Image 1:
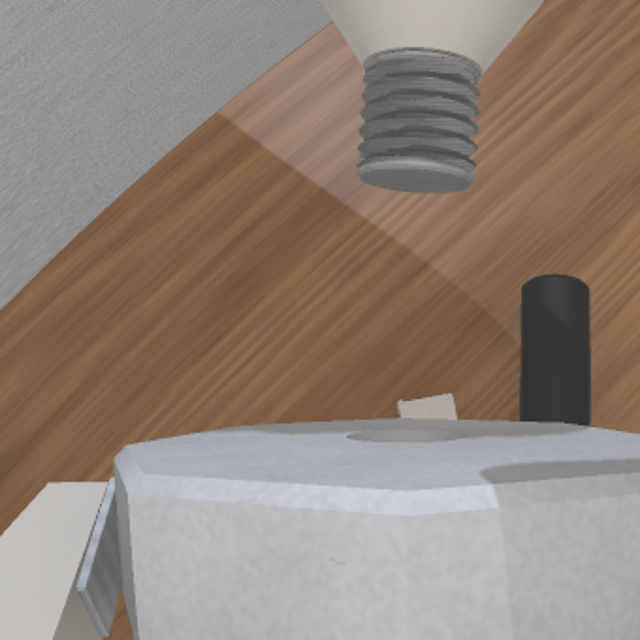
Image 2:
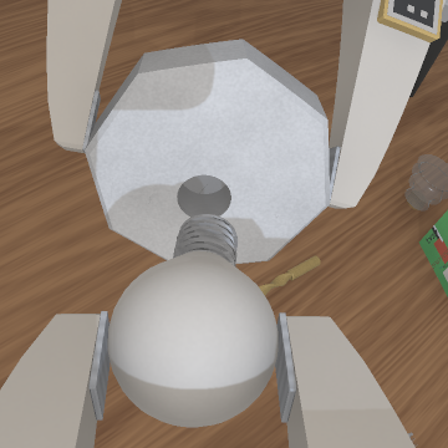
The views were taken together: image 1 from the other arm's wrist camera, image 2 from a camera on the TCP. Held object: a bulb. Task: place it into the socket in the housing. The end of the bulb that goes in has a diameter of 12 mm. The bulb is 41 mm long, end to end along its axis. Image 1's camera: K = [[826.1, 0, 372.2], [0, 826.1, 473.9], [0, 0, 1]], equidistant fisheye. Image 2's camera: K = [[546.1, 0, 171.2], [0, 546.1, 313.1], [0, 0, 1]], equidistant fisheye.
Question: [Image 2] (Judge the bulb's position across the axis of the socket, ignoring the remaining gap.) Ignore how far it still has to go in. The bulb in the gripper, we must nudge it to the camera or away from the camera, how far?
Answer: Away from the camera, 8 mm.
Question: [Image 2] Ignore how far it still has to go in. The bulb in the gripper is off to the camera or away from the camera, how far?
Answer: To the camera, 8 mm.
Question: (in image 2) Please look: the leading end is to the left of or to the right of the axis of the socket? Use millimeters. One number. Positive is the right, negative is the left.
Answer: 1
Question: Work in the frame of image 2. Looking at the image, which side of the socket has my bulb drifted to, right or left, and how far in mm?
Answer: Right, 1 mm
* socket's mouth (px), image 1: (407, 435)
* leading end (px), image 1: (415, 181)
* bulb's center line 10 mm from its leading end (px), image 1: (421, 87)
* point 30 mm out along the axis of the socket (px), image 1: (403, 160)
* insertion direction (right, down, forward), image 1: [0.01, 0.99, 0.15]
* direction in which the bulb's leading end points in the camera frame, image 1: [-0.07, 0.99, 0.14]
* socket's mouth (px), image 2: (204, 198)
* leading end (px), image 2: (207, 236)
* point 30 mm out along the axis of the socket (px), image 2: (203, 280)
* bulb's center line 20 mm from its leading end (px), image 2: (197, 308)
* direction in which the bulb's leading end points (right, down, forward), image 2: [0.13, -0.71, 0.69]
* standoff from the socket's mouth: 26 mm
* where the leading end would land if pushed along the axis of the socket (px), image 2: (207, 169)
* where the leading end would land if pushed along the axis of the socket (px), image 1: (418, 444)
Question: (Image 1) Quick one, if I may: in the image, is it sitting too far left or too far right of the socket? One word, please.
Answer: right
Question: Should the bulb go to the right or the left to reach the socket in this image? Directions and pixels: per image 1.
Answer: The left
